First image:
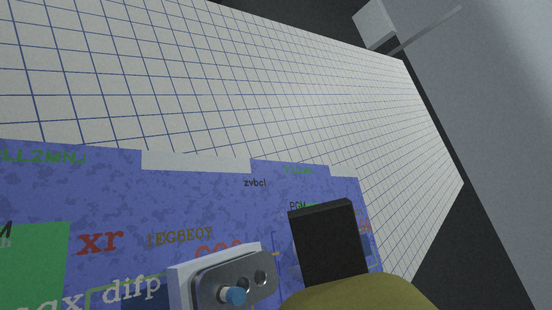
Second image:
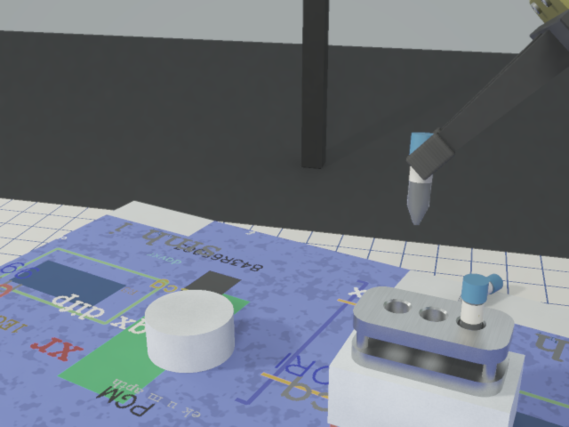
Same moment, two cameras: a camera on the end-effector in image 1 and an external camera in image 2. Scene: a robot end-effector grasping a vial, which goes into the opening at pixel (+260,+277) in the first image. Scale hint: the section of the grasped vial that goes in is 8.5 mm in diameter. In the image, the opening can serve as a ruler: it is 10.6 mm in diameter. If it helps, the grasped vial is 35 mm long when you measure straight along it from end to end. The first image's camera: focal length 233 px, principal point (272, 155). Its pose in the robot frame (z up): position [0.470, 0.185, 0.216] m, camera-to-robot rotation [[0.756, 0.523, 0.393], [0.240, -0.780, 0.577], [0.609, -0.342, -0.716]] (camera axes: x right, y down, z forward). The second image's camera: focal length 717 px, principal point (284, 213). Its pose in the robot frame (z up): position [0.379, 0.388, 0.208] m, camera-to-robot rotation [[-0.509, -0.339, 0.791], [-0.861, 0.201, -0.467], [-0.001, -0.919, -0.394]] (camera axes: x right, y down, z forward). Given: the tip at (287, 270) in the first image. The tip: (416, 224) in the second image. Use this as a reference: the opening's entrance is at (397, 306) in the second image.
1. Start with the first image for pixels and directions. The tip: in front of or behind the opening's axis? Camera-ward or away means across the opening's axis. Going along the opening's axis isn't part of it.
in front

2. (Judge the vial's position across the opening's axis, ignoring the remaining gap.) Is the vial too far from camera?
No

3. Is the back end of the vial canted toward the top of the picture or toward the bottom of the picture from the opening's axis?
down

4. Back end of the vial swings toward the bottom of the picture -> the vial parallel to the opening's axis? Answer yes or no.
no

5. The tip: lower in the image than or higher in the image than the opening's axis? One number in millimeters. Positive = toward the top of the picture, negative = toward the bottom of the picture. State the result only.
5

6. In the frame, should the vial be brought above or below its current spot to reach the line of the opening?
Below
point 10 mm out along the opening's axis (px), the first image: (268, 277)
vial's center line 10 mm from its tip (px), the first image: (300, 273)
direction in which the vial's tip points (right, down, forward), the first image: [-0.66, 0.15, 0.74]
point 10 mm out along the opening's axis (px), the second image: (399, 285)
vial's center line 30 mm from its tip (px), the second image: (423, 147)
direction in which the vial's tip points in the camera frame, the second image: [-0.06, 0.97, 0.22]
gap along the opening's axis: 43 mm
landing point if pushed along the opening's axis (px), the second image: (408, 319)
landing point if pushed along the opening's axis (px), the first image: (250, 269)

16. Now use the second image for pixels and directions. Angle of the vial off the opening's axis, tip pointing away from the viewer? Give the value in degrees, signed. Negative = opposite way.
-11

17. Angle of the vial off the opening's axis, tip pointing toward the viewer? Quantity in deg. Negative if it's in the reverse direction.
11
